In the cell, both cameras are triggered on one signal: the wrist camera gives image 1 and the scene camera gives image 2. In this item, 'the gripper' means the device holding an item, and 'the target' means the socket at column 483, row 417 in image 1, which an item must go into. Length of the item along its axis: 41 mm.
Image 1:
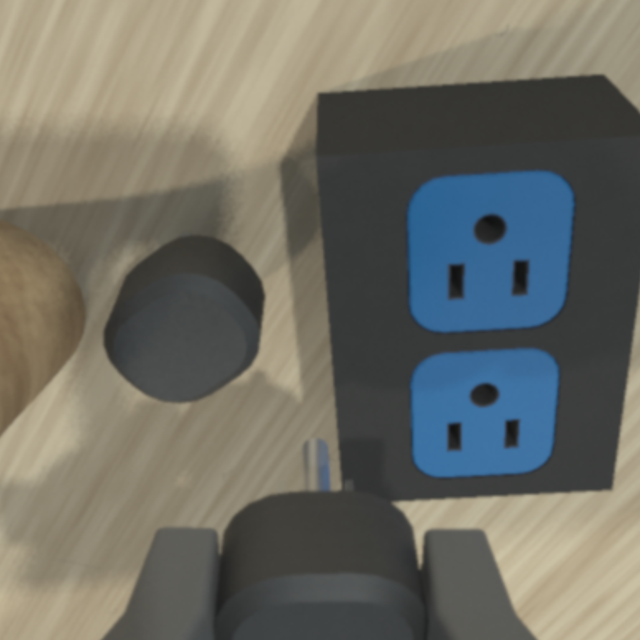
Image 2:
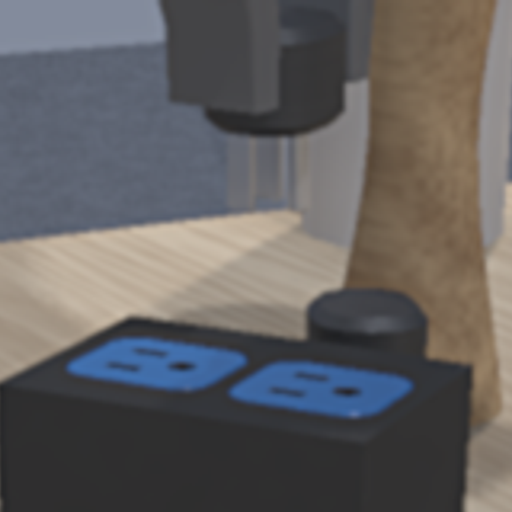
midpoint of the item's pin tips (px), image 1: [315, 470]
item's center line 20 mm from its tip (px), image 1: [318, 549]
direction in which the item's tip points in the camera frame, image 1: [-0.05, -0.54, 0.84]
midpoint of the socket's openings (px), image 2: [157, 362]
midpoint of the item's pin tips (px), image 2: [274, 207]
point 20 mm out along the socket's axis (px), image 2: [158, 272]
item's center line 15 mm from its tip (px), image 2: [274, 139]
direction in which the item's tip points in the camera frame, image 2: [0.01, 0.89, 0.46]
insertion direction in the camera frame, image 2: [-0.02, 0.90, 0.44]
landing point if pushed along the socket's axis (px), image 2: [272, 330]
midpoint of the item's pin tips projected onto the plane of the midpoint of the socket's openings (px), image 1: [316, 384]
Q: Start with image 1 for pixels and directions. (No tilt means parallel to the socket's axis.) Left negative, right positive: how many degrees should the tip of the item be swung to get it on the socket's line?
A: 2°
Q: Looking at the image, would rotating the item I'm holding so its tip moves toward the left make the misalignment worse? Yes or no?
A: Yes
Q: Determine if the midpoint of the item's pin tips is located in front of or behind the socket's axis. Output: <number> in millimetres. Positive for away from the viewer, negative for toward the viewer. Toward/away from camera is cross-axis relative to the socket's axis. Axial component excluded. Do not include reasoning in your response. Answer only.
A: -13.7
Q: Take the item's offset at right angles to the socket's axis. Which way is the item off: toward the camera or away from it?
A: Toward the camera, 13.7 mm.
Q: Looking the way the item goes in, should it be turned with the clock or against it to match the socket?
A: Against it
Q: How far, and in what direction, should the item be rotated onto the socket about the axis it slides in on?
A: 4 degrees counterclockwise
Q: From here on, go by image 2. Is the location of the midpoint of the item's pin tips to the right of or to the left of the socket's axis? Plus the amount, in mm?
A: 25.5 mm right
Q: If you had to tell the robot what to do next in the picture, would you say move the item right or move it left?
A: I'd say move it left.
